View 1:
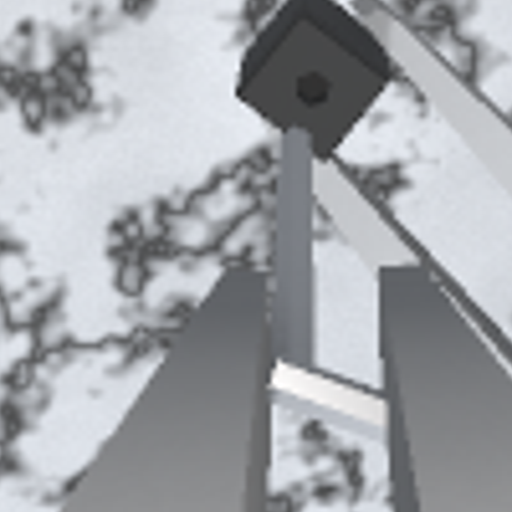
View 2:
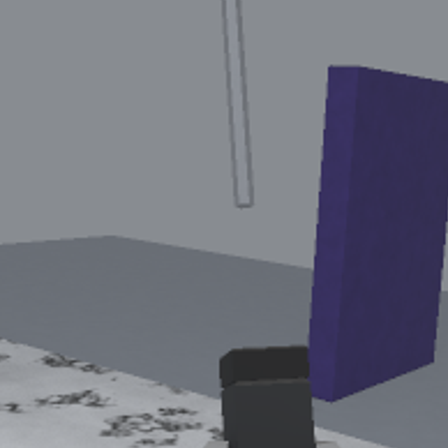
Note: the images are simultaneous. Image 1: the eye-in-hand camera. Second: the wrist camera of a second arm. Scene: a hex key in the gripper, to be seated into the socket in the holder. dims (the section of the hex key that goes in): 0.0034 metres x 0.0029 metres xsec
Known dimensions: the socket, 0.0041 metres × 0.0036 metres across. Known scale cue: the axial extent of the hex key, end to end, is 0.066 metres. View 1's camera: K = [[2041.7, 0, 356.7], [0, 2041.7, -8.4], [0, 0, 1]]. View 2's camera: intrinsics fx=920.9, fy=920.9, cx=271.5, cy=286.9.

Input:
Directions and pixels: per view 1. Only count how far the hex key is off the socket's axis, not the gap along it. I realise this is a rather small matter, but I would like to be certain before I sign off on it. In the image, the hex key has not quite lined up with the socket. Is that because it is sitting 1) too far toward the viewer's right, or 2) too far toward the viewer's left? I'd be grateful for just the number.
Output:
2
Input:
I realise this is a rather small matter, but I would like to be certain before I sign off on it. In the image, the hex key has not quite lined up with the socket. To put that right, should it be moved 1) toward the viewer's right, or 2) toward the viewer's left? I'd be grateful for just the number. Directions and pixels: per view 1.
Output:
1
